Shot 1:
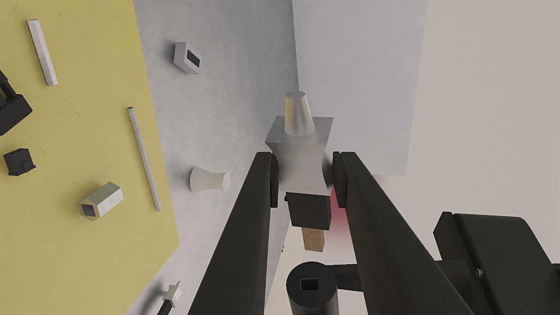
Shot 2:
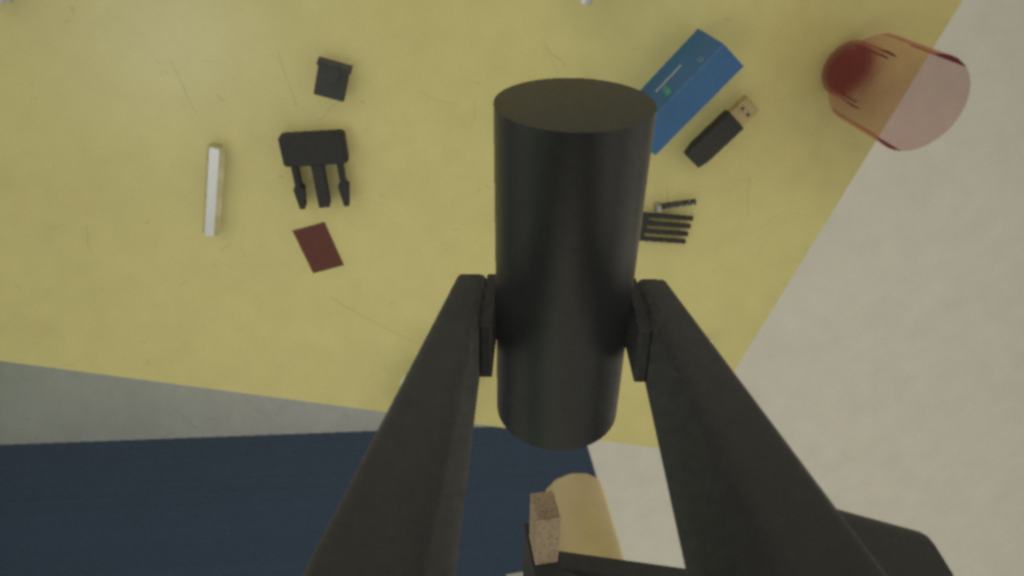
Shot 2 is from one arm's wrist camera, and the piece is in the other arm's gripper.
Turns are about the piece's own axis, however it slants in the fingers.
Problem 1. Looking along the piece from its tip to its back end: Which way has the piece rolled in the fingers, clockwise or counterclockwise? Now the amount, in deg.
14 deg counterclockwise
